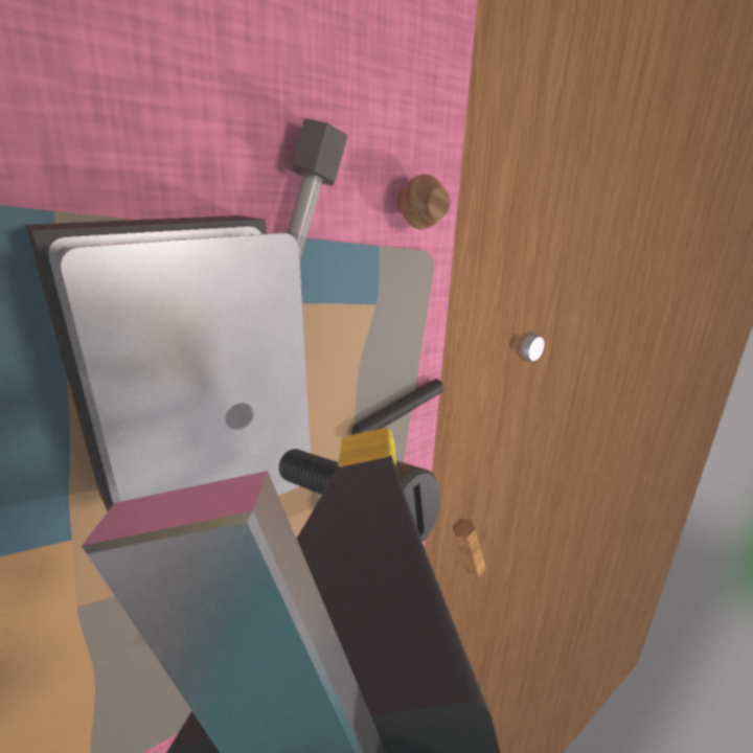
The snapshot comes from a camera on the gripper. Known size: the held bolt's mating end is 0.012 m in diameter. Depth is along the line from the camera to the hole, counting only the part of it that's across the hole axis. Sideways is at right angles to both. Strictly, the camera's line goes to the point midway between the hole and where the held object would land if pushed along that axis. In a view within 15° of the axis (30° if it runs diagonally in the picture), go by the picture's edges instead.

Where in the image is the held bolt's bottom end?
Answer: [291, 464]
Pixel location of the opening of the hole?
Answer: [239, 416]
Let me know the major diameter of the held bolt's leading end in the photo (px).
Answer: 33 px
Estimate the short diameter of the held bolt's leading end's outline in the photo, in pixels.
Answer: 25 px
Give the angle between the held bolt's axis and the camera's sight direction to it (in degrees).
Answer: 41°
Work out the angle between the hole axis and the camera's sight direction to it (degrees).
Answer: 33°
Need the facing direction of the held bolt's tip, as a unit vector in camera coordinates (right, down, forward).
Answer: [-0.74, -0.10, 0.66]
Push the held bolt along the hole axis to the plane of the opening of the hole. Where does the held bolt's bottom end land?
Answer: [239, 417]
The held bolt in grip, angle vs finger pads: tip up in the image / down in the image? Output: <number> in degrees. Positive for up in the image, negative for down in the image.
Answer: 0
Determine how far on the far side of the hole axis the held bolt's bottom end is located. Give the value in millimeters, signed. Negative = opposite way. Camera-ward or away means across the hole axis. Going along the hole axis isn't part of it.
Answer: 0
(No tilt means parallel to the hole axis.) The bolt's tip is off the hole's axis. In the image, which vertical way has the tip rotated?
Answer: Down
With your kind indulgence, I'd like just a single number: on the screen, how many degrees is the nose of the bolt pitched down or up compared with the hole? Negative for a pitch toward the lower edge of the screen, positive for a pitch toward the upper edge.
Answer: -14°
